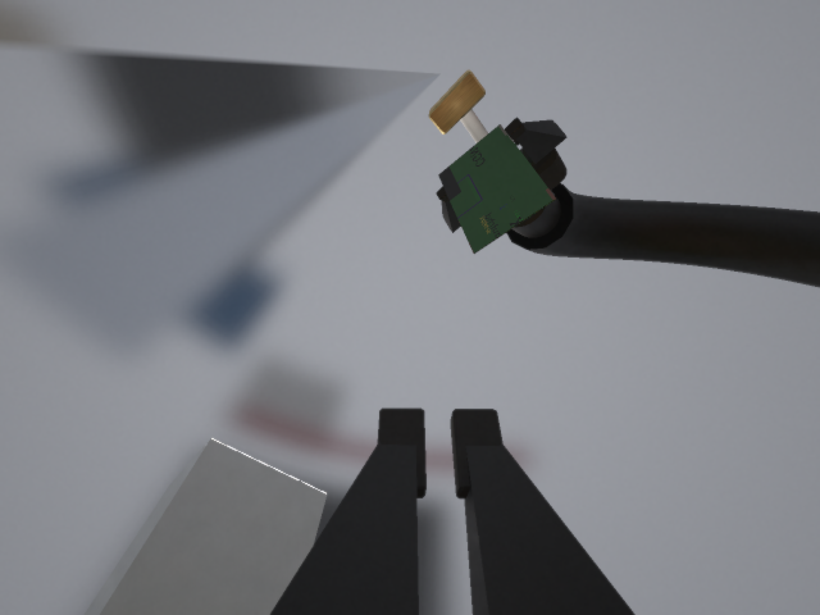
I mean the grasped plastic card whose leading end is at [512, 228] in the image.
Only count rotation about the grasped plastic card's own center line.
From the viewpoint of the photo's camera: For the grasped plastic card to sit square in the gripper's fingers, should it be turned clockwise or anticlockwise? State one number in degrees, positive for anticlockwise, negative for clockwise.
6

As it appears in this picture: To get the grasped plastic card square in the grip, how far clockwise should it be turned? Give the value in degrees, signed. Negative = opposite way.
-6

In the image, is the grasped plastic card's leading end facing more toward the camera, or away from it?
Toward

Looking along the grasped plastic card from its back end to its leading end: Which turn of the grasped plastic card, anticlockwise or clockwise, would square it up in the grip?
Clockwise

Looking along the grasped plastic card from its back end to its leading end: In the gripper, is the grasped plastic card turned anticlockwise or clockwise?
Anticlockwise
